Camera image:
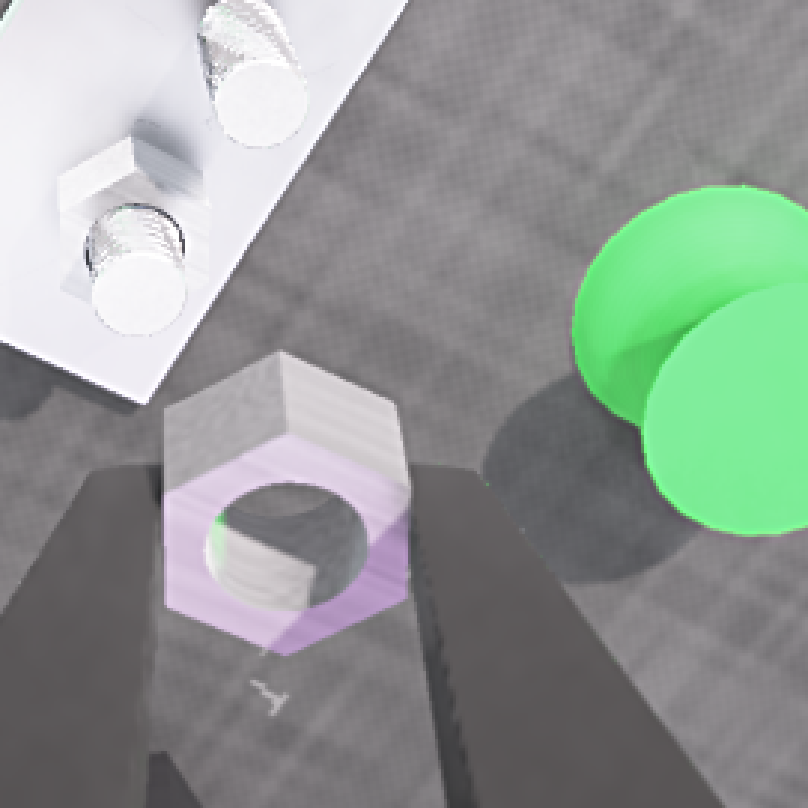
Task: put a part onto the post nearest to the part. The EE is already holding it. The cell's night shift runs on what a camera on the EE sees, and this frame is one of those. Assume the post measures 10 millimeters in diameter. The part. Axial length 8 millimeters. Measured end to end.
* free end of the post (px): (262, 105)
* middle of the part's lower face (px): (278, 456)
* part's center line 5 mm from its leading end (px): (283, 508)
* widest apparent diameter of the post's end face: 97 px
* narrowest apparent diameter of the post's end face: 88 px
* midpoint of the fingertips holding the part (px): (283, 485)
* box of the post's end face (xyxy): [214, 60, 310, 149]
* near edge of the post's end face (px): (250, 62)
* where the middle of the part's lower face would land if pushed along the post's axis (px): (211, 167)

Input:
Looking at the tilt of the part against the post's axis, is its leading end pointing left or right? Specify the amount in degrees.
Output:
6 deg right

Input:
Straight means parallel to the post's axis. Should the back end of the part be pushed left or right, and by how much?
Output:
Right, 6°

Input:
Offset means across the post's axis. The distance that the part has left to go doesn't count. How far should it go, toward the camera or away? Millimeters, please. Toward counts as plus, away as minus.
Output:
+5.0 mm

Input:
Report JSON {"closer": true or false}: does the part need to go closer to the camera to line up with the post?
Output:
{"closer": true}
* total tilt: 6 deg
